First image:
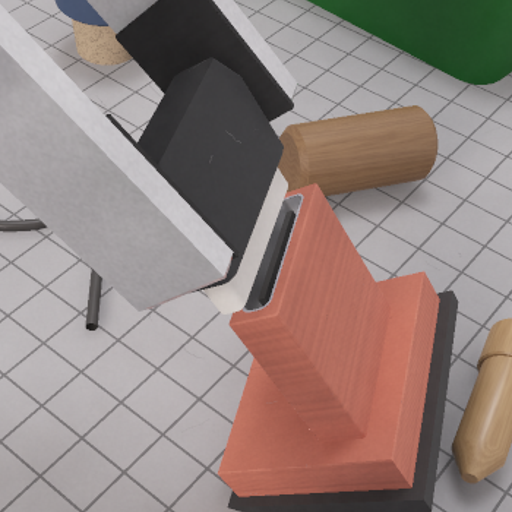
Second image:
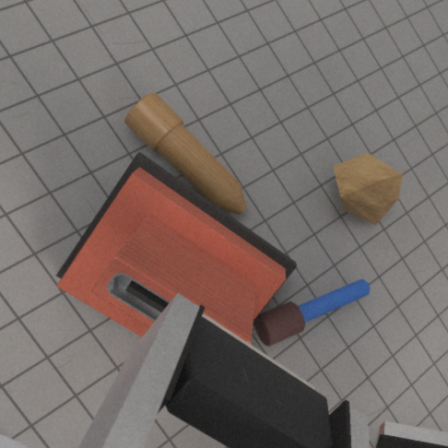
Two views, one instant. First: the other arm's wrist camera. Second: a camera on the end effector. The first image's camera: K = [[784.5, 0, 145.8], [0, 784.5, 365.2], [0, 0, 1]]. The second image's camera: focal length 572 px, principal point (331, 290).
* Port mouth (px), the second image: (173, 318)

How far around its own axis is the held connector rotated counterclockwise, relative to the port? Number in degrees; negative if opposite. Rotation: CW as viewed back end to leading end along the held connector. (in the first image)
-1
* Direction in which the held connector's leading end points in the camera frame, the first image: [0.57, 0.63, 0.53]

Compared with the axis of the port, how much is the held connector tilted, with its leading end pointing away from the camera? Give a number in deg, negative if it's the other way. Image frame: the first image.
-1
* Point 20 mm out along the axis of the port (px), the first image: (224, 177)

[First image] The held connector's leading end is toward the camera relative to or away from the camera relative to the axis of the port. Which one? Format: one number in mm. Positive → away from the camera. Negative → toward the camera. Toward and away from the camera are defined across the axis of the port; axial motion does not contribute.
-20

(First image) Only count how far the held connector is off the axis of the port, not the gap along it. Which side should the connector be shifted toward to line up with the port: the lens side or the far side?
the far side
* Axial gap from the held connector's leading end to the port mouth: 15 mm
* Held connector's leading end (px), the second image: (253, 358)
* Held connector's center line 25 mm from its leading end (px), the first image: (178, 133)
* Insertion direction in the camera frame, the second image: [-0.09, -0.38, 0.92]
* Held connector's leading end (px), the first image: (256, 245)
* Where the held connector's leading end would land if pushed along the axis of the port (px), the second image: (256, 328)
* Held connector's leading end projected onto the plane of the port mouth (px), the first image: (297, 304)
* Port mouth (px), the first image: (274, 250)

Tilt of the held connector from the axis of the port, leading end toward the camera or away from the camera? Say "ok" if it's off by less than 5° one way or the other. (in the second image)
ok
